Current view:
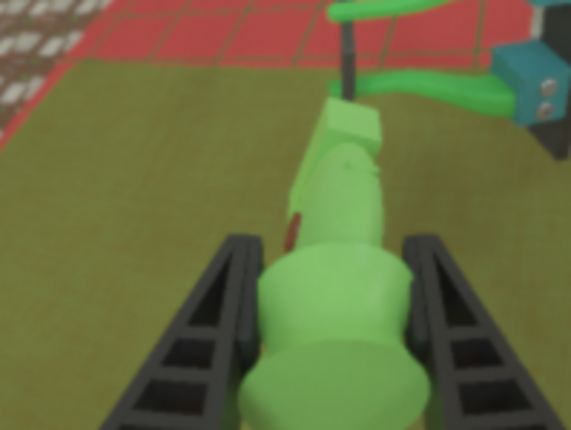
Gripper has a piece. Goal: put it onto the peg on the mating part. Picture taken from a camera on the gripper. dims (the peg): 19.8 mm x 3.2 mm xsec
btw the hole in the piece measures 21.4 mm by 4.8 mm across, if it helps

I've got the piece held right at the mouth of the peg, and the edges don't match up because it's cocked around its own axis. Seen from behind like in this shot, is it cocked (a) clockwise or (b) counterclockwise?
a

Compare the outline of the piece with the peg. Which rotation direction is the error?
Clockwise

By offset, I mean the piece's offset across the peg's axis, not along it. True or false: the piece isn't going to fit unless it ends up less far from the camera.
True

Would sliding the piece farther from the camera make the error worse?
Yes

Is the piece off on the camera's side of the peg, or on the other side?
the other side

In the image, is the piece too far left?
Yes

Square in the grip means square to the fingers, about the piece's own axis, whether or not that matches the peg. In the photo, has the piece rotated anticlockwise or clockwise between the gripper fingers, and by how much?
It has rotated 18° clockwise between the fingers.

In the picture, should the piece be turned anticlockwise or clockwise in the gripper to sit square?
anticlockwise
